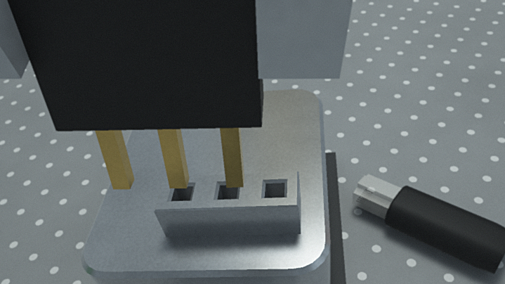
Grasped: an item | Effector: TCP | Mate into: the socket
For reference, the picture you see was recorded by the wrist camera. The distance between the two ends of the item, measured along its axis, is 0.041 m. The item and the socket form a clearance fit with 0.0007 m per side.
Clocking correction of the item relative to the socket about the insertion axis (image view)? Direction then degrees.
CW 2.8 deg
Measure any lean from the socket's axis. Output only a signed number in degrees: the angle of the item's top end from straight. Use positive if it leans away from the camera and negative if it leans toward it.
9.0
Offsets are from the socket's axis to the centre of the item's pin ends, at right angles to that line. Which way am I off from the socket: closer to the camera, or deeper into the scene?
Closer to the camera.
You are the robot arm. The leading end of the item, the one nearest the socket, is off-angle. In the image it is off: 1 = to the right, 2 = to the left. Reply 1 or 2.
2
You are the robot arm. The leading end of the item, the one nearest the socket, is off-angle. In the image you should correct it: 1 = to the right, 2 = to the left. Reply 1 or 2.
1
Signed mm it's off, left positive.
10.0 mm
